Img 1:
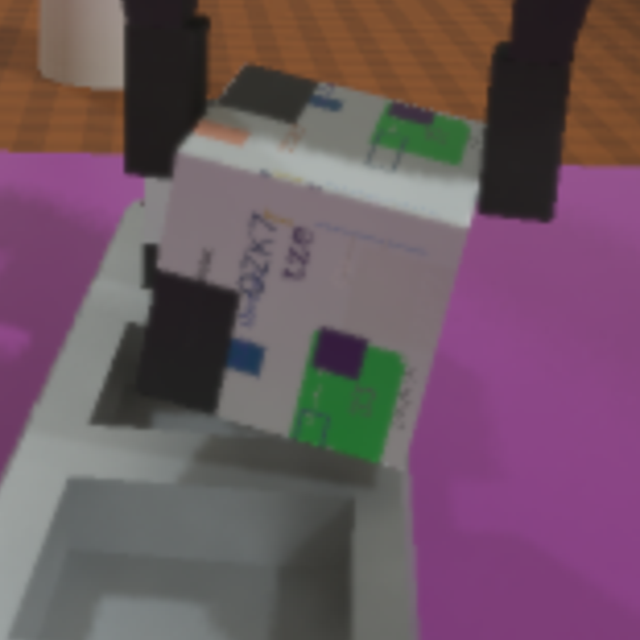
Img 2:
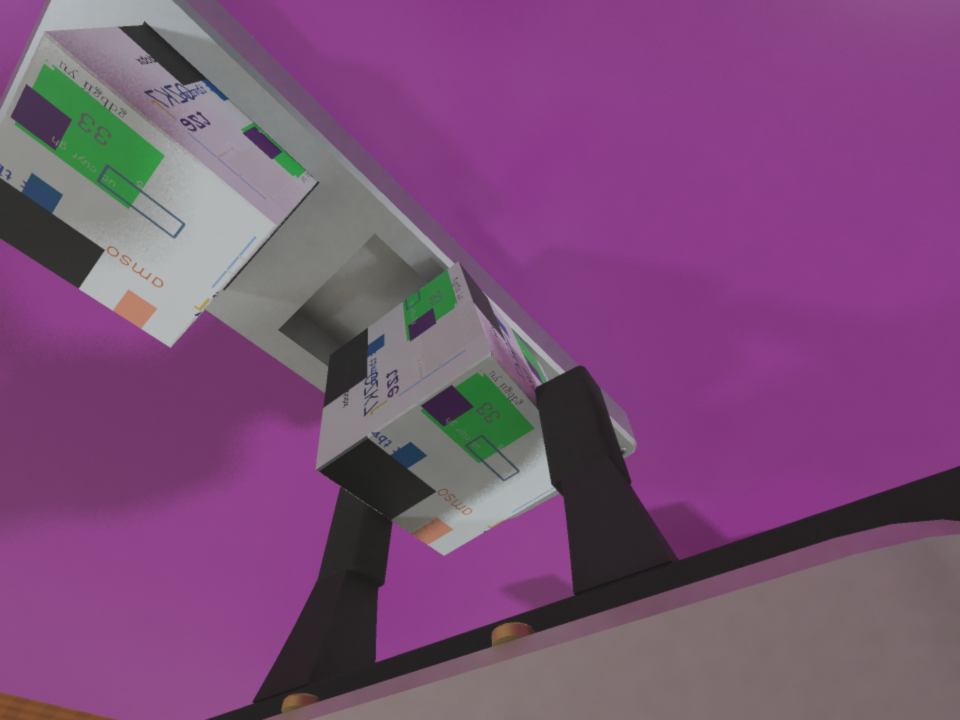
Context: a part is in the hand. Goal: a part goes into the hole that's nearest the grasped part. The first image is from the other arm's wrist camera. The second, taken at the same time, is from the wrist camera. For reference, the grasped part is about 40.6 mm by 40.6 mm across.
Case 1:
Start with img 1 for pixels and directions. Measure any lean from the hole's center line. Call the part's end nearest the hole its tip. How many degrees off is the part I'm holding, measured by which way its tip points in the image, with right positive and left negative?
-8°
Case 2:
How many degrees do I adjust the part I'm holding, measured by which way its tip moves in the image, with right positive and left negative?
8°
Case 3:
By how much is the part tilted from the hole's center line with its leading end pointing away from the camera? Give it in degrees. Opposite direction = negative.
7
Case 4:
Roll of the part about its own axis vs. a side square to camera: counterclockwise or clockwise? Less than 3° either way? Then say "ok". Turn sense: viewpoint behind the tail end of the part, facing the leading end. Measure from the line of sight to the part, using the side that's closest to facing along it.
clockwise
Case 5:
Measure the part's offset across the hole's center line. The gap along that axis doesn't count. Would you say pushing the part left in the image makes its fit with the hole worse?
No
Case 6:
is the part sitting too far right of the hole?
yes
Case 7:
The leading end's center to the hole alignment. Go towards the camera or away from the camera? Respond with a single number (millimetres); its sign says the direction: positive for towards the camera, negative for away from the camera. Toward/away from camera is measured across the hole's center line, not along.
-13.6
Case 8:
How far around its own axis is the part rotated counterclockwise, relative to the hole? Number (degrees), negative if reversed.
-8
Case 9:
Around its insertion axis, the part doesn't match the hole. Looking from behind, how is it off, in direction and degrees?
Clockwise by 8°
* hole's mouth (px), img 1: (231,378)
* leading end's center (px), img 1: (293,366)
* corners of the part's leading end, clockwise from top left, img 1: (202,278), (434,342), (402,472), (133,394)
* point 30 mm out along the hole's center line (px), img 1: (238,208)
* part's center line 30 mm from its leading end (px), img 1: (332,196)
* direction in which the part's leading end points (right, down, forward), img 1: [-0.18, 0.89, 0.42]
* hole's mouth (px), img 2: (383,333)
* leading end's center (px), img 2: (441,360)
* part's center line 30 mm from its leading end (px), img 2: (457,437)
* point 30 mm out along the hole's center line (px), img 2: (362,404)
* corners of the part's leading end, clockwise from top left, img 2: (329,354), (458,260), (541,365), (427,439)
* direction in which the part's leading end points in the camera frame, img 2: [-0.18, -0.56, 0.81]
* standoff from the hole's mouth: 8.9 mm
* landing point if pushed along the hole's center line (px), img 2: (443,341)
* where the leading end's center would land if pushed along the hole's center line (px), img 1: (290,418)
